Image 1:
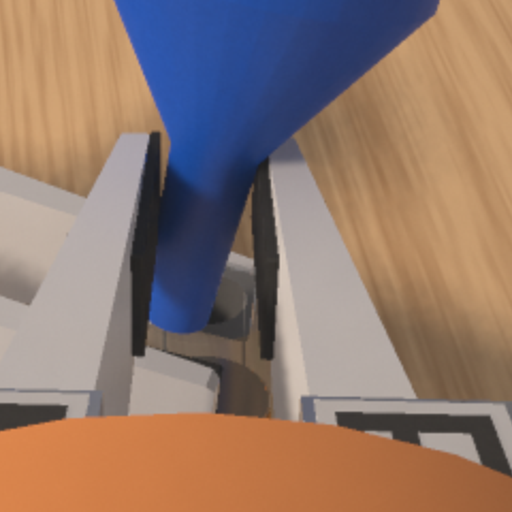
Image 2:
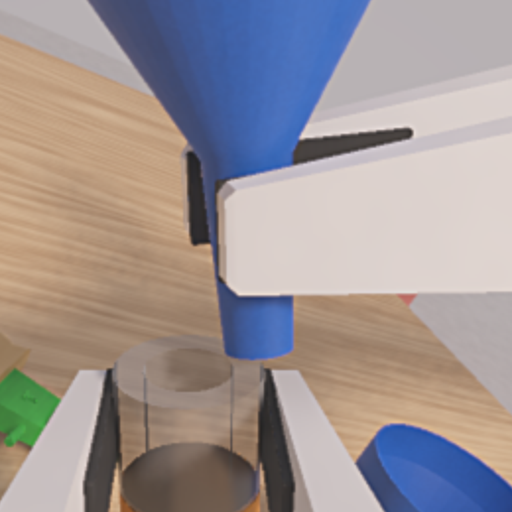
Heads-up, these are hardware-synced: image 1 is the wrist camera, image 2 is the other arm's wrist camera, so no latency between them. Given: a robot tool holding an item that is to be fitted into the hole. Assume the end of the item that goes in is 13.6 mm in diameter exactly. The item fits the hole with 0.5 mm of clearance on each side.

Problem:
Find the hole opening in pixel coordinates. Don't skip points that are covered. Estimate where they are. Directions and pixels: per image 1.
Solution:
(204, 298)

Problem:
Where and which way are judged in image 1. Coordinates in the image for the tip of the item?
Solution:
(175, 312)

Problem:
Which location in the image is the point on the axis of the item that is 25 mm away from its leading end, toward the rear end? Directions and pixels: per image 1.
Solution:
(208, 177)

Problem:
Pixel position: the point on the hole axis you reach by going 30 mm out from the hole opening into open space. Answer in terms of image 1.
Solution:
(205, 143)

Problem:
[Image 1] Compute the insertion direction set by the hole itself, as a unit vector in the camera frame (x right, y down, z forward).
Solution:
[0.00, 0.91, 0.43]

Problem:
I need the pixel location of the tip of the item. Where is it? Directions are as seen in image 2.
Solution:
(258, 349)

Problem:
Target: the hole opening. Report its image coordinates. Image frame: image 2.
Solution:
(188, 369)

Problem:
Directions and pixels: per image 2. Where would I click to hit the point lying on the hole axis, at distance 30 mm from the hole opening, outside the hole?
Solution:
(186, 189)

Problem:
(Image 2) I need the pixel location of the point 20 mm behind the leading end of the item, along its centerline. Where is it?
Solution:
(250, 222)

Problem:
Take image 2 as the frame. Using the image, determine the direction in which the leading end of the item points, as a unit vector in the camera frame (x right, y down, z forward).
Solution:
[0.09, 0.96, 0.28]

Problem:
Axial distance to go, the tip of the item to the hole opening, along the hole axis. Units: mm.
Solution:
4.6 mm

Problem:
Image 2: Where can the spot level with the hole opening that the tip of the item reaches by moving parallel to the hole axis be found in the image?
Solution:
(258, 374)

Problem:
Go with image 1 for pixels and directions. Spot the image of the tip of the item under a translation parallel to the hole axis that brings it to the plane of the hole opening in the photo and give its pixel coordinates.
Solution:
(175, 335)

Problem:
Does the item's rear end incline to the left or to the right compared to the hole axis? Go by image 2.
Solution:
Left

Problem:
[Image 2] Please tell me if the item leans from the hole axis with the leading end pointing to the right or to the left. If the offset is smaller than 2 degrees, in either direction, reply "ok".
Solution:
Right

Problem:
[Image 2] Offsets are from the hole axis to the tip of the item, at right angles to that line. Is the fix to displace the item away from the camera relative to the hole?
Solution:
Yes

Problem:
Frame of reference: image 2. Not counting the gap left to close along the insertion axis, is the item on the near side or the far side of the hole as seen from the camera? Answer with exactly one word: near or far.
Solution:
near

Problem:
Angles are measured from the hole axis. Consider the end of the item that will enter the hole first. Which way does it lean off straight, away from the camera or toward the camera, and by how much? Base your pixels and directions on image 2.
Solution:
Toward the camera, 11°

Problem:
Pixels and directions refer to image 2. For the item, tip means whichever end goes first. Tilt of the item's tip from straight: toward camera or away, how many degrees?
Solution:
Toward, 11°

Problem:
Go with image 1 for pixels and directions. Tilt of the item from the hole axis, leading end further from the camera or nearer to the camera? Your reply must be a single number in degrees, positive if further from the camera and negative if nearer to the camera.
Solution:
-1
